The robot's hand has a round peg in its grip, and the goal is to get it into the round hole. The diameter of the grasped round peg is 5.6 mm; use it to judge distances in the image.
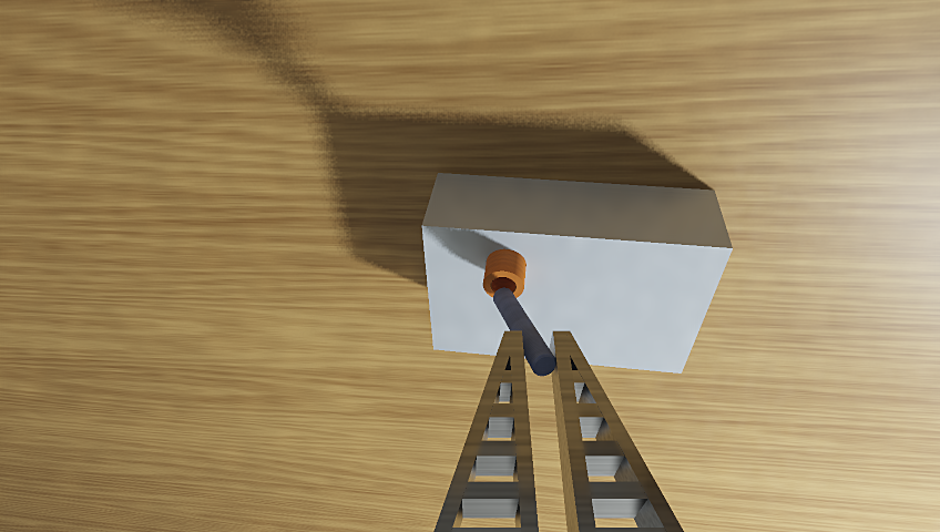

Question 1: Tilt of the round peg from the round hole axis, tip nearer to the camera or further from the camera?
Further
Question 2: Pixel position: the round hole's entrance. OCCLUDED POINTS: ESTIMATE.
[503, 286]
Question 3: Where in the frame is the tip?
[502, 296]
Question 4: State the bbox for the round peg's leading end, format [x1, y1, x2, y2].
[494, 288, 511, 304]
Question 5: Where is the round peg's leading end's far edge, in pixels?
[502, 304]
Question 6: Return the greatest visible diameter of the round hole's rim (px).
24 px
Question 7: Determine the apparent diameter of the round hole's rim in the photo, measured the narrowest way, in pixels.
17 px
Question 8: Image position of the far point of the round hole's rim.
[502, 294]
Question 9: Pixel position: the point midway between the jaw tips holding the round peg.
[535, 340]
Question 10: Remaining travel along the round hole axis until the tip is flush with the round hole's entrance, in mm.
1.3 mm
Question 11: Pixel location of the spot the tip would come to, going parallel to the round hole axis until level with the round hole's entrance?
[503, 293]
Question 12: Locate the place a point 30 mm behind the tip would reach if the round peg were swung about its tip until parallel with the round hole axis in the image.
[491, 390]
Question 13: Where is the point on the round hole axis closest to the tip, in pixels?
[503, 289]
